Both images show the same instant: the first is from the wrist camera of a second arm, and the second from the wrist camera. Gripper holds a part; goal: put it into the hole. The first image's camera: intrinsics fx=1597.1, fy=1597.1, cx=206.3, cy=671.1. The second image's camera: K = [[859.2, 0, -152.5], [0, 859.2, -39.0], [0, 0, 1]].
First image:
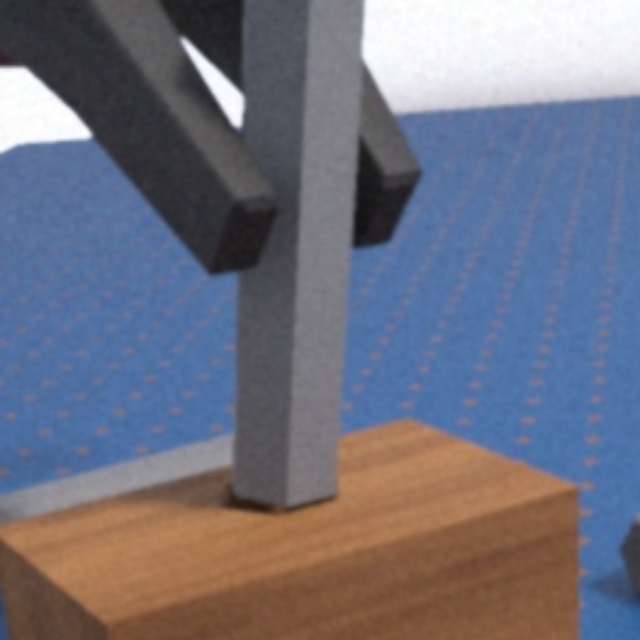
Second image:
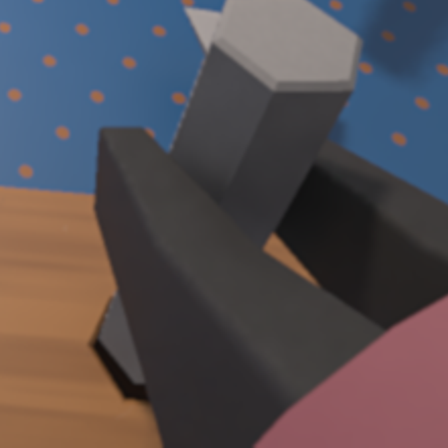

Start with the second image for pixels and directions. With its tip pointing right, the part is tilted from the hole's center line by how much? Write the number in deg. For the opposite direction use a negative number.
3
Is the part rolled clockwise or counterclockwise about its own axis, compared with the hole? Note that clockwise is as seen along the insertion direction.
Counterclockwise
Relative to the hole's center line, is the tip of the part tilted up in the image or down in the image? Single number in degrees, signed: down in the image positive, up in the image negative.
8
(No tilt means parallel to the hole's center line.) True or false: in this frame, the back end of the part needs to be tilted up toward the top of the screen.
False
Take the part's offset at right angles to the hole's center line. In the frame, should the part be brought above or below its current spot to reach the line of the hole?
Below
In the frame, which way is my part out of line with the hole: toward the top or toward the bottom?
top
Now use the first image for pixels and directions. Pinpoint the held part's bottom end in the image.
(282, 486)
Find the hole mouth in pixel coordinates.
(279, 492)
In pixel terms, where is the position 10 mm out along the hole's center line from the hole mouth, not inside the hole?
(273, 423)
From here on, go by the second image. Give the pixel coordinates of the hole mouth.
(146, 350)
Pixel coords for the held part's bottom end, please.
(148, 339)
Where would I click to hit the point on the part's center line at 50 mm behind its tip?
(238, 146)
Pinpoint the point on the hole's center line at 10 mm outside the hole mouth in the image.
(166, 330)
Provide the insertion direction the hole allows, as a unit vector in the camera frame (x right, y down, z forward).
[-0.04, 0.65, 0.76]
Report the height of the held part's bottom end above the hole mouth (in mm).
1.3 mm
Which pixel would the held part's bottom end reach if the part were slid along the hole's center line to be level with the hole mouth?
(145, 342)
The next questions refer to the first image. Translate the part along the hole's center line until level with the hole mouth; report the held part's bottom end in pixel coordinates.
(283, 494)
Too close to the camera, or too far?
Too close.
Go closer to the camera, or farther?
Farther.
